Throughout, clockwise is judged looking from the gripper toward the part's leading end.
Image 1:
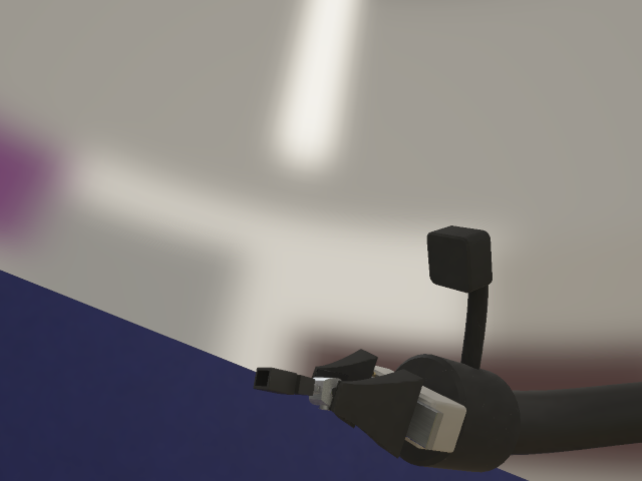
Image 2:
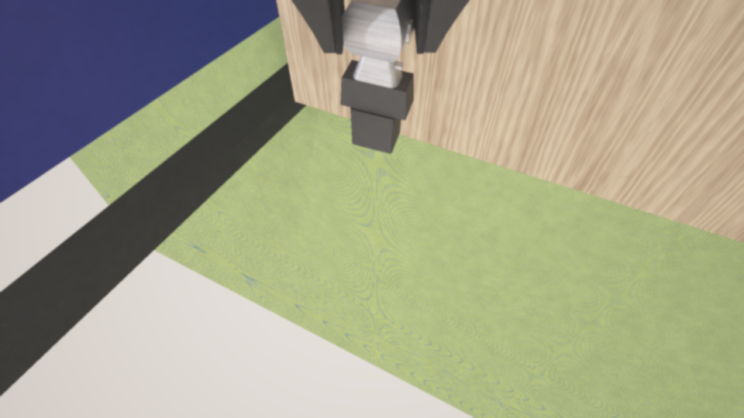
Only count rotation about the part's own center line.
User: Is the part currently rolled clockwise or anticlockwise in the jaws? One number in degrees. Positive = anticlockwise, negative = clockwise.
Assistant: -18.3
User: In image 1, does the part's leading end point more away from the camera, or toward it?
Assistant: Toward
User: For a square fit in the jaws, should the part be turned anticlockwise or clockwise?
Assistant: Anticlockwise
